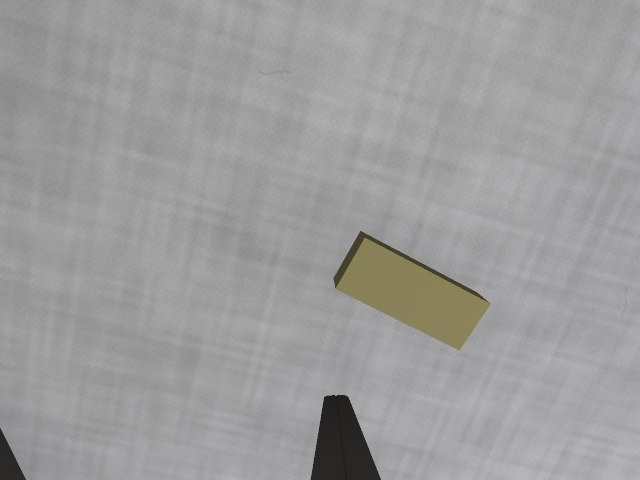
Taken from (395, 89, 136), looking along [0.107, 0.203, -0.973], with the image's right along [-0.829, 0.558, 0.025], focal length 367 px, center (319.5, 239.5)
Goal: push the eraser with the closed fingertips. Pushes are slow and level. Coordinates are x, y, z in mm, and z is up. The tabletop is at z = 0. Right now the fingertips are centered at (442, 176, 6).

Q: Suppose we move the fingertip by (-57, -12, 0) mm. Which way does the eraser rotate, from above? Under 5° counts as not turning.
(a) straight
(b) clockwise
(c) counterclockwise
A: c
